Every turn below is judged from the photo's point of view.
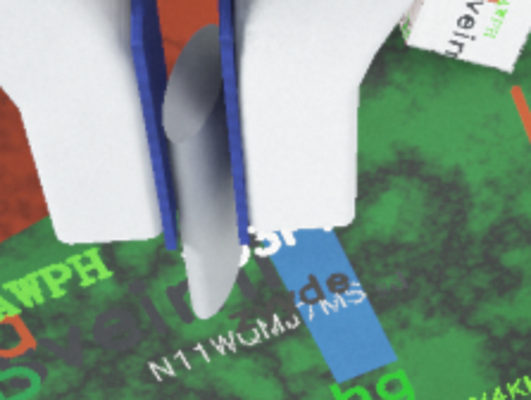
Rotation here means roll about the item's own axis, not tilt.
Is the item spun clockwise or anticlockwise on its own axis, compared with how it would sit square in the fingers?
Clockwise
